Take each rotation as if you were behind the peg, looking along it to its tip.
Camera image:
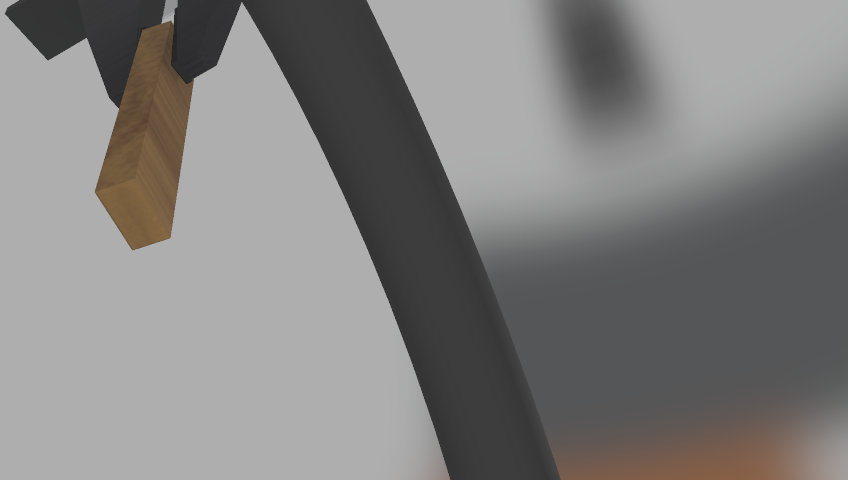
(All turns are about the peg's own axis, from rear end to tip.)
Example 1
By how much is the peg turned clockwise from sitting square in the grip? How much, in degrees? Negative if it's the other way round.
-11

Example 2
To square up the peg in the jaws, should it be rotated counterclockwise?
No

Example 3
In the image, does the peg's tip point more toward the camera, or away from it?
Toward
